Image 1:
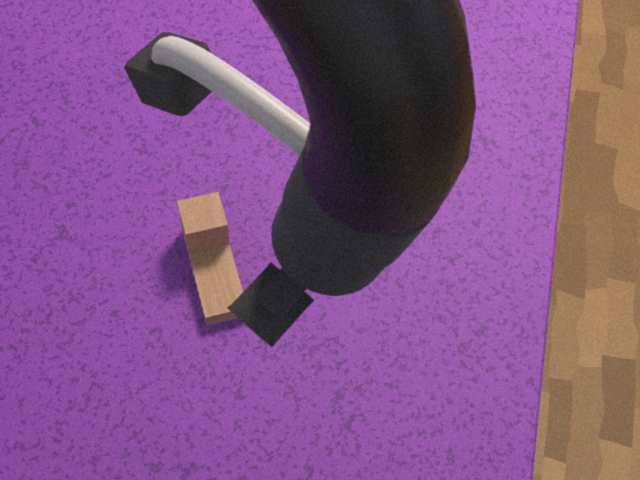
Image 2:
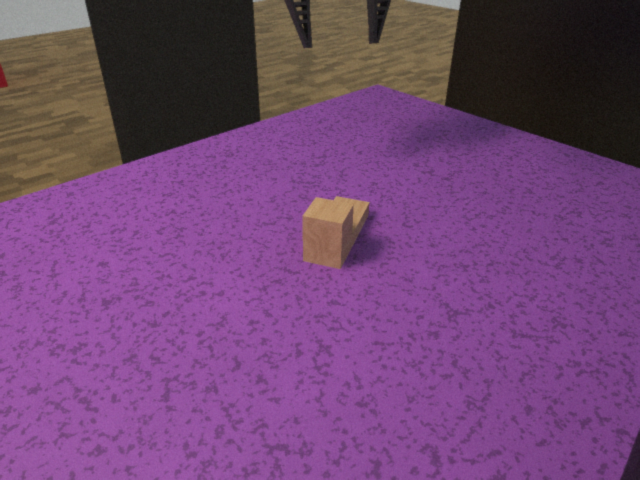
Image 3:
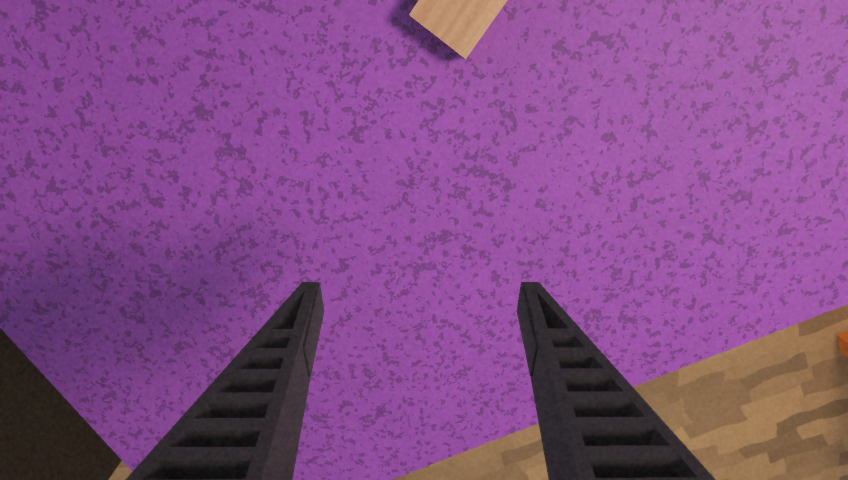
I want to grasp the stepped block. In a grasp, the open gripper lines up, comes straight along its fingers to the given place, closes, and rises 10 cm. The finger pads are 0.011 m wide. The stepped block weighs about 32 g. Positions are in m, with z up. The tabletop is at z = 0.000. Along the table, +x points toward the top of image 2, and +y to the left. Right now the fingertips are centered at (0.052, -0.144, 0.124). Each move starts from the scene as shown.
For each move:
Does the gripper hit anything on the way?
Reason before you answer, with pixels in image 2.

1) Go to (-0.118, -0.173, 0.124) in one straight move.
Path of the gripper's tip: (341, 45) to (402, 123)
Height above the table: 0.124 m to 0.124 m
Nothing is in the way.
Answer: No.

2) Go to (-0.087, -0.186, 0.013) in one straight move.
Path of the gripper's tip: (341, 45) to (400, 250)
Height above the table: 0.124 m to 0.013 m
After 0.139 m, a finger hits the stepped block at (346, 203).
Answer: Yes.

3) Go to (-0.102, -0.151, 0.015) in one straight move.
Path of the gripper's tip: (341, 45) to (353, 259)
Height above the table: 0.124 m to 0.015 m
After 0.143 m, a finger hits the stepped block at (313, 205).
Answer: Yes.
